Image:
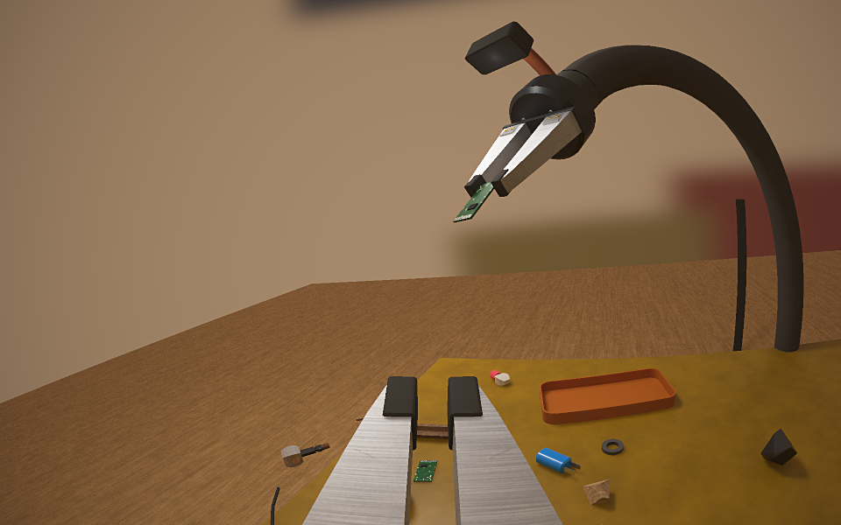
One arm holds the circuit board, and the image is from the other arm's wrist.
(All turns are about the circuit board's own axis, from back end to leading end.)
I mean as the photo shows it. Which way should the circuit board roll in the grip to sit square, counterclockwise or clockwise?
Clockwise
